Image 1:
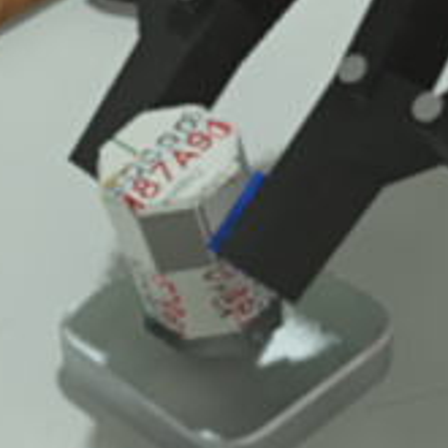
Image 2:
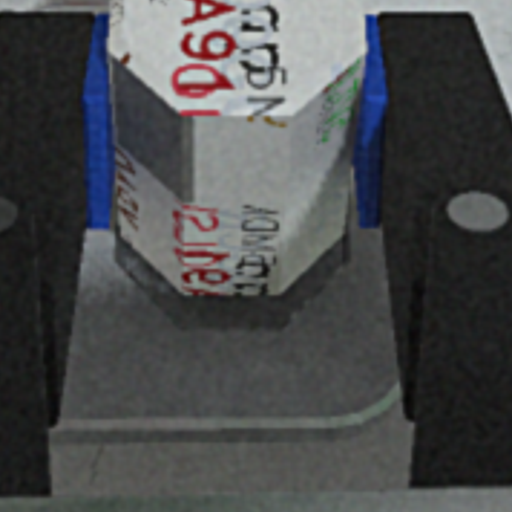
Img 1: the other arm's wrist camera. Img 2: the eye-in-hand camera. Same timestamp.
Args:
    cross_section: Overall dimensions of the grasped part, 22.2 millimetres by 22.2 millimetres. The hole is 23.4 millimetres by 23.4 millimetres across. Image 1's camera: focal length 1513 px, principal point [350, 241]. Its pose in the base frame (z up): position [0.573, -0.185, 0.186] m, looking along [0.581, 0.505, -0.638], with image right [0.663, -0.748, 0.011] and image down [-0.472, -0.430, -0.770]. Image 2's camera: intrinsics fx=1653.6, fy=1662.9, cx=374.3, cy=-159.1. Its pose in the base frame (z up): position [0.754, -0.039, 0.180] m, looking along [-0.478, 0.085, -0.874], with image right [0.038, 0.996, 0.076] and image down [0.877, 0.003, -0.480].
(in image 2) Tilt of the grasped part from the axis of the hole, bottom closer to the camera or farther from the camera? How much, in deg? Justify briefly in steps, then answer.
If it were straight, the grasped part would be seen about 17° from end-on
It's seen about 30° from end-on
Its upper end leans 30 - 17 = 13° farther from the camera, so its bottom points closer to the camera
Answer: closer, 13°
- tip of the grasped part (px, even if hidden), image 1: [214, 288]
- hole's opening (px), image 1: [215, 306]
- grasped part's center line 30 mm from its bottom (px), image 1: [172, 170]
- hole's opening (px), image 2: [234, 211]
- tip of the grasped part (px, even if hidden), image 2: [232, 199]
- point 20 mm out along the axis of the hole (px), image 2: [234, 150]
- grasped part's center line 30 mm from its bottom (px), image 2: [237, 25]
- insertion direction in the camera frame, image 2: [-0.08, 0.48, 0.87]
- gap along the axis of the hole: 4.3 mm
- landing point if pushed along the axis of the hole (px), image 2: [232, 211]
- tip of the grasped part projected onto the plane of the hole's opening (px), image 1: [215, 306]
